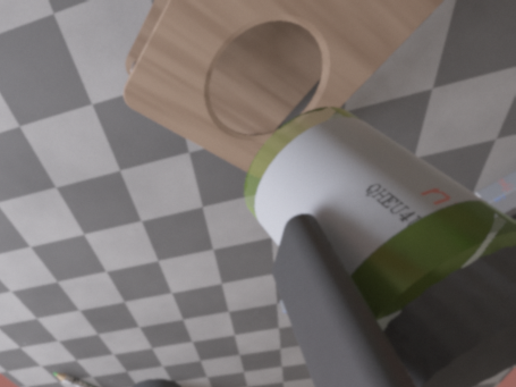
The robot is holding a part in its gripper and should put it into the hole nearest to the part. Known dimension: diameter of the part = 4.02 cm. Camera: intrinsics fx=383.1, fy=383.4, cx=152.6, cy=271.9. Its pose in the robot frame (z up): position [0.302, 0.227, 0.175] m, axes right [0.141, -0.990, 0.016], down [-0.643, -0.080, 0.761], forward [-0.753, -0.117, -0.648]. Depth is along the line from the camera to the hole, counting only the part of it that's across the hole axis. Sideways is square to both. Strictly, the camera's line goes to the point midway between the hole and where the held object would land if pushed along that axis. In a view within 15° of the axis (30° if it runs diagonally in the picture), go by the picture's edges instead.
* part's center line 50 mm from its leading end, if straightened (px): (353, 289)
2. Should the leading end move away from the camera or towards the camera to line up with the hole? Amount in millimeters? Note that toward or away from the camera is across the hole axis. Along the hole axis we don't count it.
towards, 8 mm
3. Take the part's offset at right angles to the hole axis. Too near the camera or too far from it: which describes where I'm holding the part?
Too far from it.
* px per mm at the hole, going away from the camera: 2.4
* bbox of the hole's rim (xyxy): [209, 21, 323, 136]
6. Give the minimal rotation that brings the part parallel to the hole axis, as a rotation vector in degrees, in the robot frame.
[-17, -5, 0]
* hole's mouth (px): (265, 85)
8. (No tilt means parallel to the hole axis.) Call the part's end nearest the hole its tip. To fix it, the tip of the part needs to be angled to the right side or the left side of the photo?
It needs to be angled to the right side.
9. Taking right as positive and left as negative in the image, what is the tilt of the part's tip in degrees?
-16°
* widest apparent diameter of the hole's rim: 127 px
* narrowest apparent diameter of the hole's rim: 101 px
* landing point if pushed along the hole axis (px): (270, 105)
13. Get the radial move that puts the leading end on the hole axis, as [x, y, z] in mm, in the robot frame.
[7.0, 4.8, 0.0]
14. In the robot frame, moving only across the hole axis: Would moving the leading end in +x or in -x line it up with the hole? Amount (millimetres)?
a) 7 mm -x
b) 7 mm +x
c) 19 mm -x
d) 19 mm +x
b
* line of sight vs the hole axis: 28°
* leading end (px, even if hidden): (298, 166)
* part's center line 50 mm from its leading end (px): (415, 275)
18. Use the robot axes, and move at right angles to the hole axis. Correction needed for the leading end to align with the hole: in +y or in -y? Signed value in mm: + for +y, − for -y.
5
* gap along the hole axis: 41 mm
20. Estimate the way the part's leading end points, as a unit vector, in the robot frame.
[-0.09, 0.29, -0.95]
